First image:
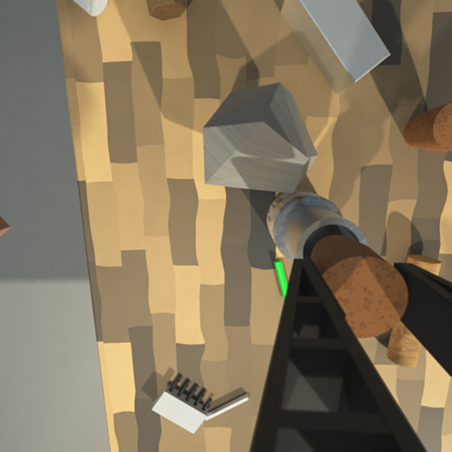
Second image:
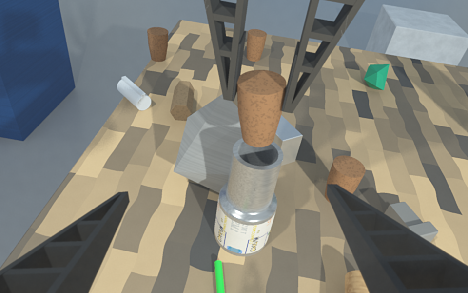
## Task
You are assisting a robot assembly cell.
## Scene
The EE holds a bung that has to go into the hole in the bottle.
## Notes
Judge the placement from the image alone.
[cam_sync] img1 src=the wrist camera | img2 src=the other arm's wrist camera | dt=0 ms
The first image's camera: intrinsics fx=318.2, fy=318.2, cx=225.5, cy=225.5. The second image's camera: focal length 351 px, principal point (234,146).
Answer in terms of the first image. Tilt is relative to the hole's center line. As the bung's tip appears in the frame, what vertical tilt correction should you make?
Tip tilted down

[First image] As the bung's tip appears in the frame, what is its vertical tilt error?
Tip tilted up

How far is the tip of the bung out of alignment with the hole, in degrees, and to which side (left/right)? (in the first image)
6 degrees, right

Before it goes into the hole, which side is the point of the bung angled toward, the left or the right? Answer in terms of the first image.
It's angled toward the right.

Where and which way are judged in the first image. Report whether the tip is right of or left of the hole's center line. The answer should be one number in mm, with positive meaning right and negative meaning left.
-2

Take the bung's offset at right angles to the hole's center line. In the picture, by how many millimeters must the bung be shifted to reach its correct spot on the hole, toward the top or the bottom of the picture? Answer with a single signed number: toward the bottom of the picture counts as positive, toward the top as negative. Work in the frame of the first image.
+1 mm

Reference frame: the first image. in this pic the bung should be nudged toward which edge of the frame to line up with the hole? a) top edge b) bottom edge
b
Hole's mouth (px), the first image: (331,252)
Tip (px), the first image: (335,257)
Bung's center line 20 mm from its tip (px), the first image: (345,274)
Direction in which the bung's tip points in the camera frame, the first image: [0.13, -0.23, 0.96]
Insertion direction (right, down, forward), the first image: [0.03, -0.20, 0.98]
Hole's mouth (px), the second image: (258,152)
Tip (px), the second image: (258,137)
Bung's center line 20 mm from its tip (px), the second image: (259,111)
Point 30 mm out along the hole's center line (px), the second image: (266,114)
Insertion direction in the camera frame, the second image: [-0.12, 0.76, 0.64]
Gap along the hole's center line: 11 mm
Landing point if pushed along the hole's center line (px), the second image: (255,150)
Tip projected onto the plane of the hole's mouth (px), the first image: (327,249)
